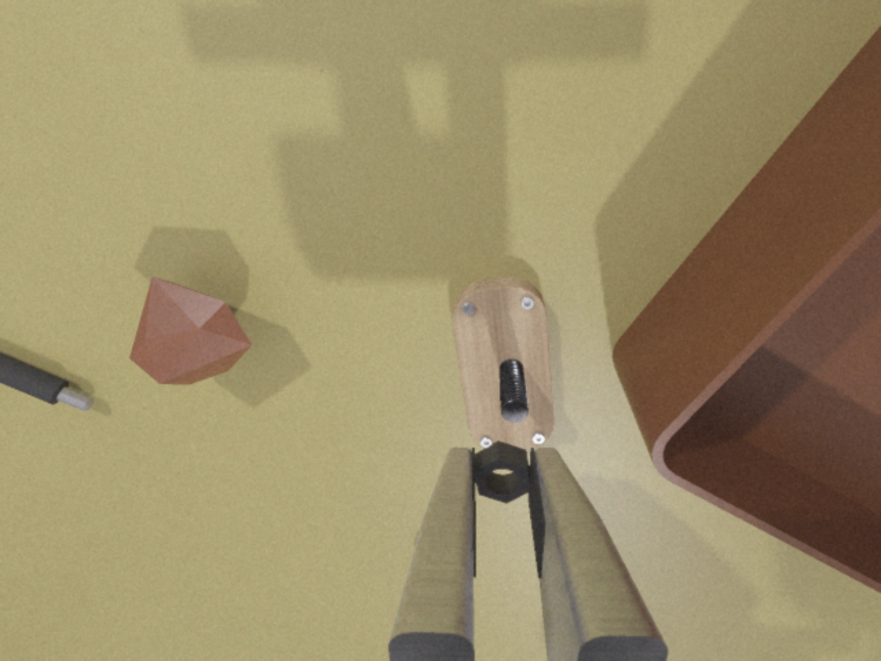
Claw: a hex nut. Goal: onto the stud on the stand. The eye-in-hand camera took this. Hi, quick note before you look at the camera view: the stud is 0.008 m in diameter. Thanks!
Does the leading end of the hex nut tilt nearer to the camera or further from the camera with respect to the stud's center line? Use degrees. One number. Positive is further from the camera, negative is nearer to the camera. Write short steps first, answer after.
If it were straight, the hex nut would be seen about 40° from end-on
It's seen about 44° from end-on
Its tail end leans 44 - 40 = 4° further from the camera, so its leading end points nearer to the camera
Answer: -4
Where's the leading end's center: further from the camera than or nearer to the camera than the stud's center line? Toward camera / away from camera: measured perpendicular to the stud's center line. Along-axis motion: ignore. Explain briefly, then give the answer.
Leading end at (502,462), stud at (514,411)
Gap along the axis ≈ 19.0 mm
Pushed straight on, it lands at (500,417)
Its miss has a component of 4.8 px further from the camera
Scale that way ≈ 2.95 px/mm
Offset = 4.8 / 2.95 = 1.6 mm
Answer: Further
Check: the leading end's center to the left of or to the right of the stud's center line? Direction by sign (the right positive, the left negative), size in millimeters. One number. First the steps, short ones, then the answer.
Leading end at (502,462), stud at (514,411)
Gap along the axis ≈ 19.0 mm
Pushed straight on, it lands at (500,417)
Its miss has a component of 14.4 px to the left
Scale that way ≈ 3.6 px/mm
Offset = 14.4 / 3.6 = 4.0 mm
Answer: -4.0
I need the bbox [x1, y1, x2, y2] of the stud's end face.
[500, 400, 528, 423]
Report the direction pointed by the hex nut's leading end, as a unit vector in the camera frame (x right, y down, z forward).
[0.09, -0.51, 0.86]
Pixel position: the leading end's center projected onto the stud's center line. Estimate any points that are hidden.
(518,456)
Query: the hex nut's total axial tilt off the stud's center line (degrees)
4
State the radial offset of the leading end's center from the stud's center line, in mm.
4.3
